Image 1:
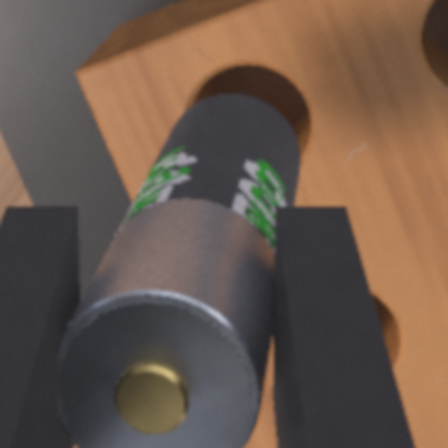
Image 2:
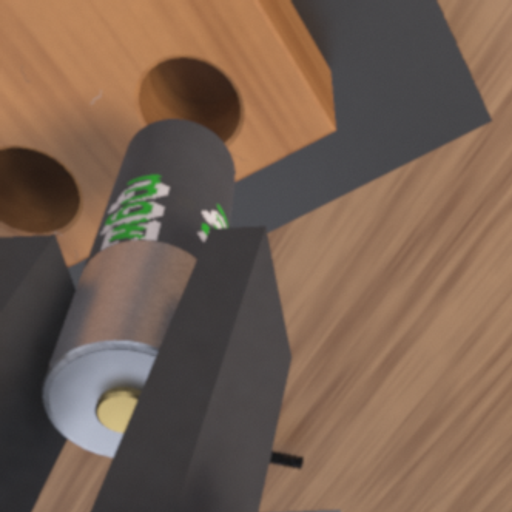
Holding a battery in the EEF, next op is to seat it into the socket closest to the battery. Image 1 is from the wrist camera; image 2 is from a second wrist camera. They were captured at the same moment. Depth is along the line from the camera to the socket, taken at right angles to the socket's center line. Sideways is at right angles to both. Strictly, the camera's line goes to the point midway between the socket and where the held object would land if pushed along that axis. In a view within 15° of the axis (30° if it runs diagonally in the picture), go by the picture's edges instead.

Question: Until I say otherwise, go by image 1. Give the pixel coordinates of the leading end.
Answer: (233, 158)
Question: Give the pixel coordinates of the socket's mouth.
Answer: (249, 125)
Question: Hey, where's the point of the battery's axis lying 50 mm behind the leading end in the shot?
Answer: (153, 392)
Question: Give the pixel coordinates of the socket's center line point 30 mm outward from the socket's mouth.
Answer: (220, 215)
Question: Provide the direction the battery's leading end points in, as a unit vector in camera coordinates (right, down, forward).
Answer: [0.12, -0.21, 0.97]
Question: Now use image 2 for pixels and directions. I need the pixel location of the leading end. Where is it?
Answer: (181, 168)
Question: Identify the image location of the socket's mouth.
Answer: (190, 107)
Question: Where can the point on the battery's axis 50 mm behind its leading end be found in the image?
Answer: (126, 405)
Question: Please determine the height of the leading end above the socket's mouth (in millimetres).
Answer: 17.5 mm
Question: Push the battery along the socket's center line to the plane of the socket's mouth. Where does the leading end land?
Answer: (193, 117)
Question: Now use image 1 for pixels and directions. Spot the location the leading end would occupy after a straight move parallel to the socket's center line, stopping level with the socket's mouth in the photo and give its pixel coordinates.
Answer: (248, 112)
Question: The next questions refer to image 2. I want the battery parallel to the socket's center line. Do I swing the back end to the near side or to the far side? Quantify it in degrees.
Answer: 0°
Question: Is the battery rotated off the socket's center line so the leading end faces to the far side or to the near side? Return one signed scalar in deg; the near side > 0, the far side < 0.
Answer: 0
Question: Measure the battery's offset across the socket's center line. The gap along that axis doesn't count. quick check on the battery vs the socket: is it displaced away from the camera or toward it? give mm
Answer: away from the camera, 1.4 mm
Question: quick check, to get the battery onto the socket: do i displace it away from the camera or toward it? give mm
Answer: toward the camera, 1.4 mm
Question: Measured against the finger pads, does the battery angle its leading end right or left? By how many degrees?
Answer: Left, 7°
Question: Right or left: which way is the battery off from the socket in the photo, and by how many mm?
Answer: Right, 0.7 mm
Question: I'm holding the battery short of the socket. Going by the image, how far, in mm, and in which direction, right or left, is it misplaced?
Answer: 0.7 mm, right
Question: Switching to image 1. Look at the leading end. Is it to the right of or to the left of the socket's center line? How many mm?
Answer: Left, 0.5 mm
